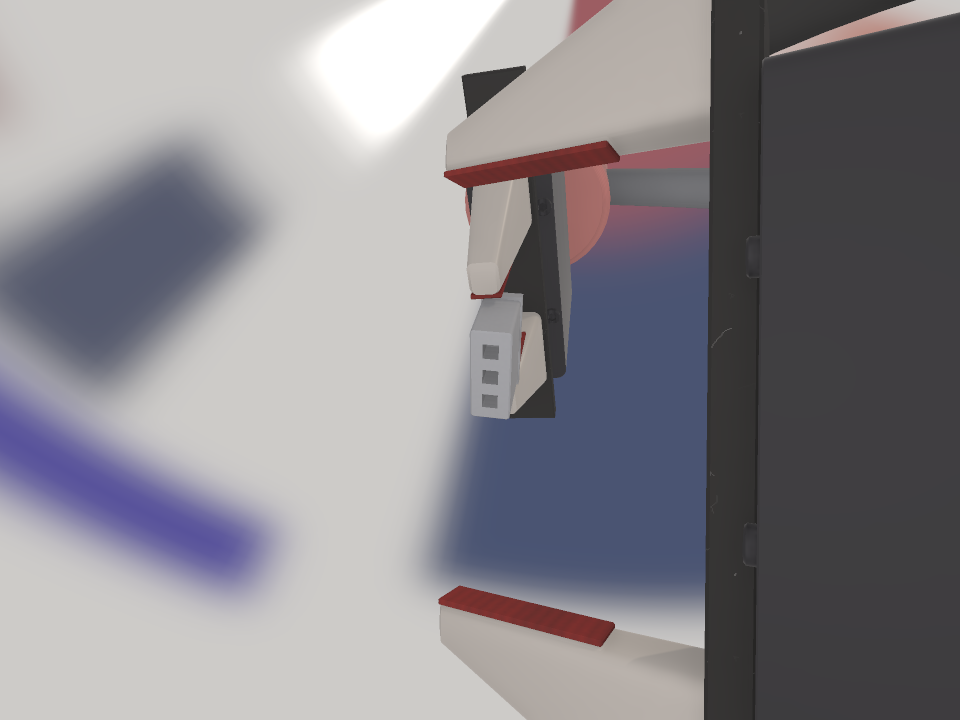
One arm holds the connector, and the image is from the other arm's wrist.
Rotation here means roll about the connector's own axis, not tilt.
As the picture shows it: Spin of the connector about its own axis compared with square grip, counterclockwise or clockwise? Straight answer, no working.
Clockwise
